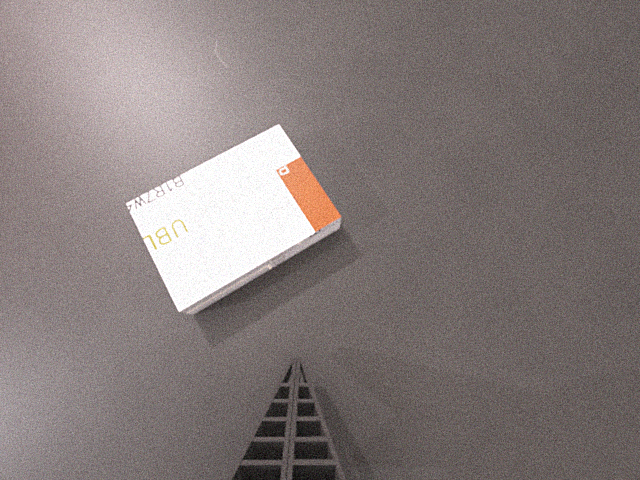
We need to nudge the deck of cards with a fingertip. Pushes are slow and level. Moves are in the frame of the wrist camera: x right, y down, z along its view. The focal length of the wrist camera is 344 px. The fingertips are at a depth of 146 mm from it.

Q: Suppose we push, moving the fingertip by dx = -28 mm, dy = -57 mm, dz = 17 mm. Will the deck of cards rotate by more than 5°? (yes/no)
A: no
